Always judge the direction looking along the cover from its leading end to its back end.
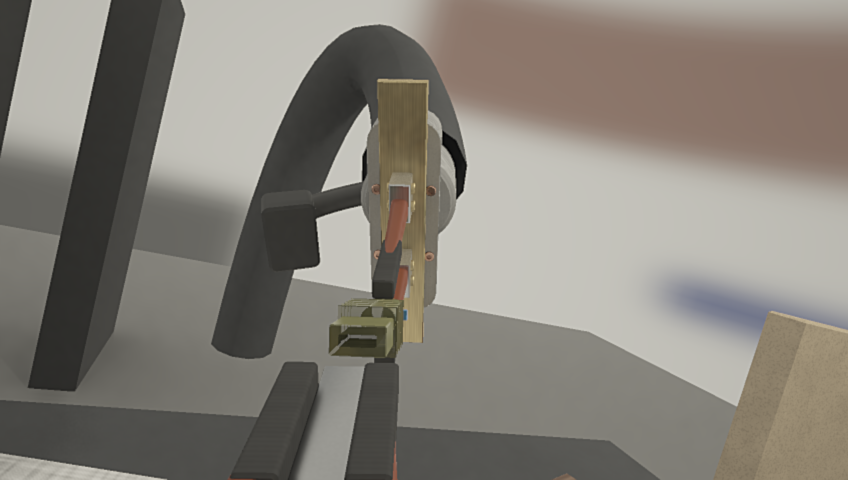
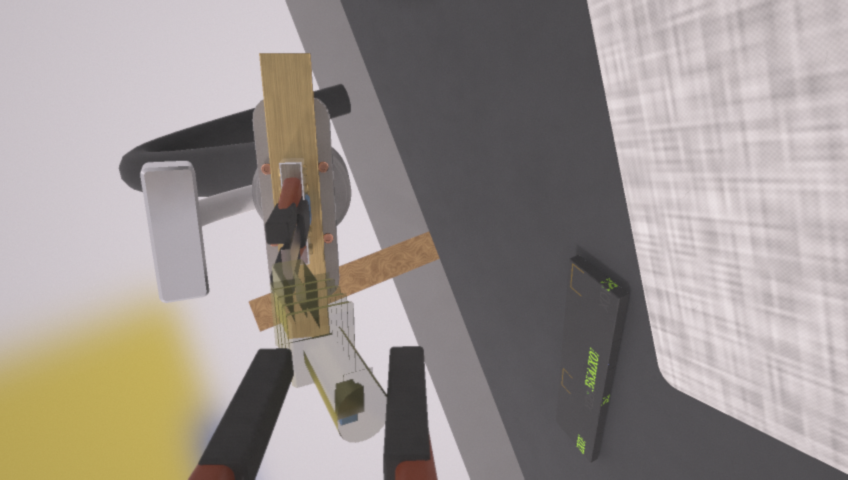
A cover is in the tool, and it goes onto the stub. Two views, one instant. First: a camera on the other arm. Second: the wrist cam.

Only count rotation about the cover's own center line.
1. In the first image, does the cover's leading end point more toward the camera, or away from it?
Toward

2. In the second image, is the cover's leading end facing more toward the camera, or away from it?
Away
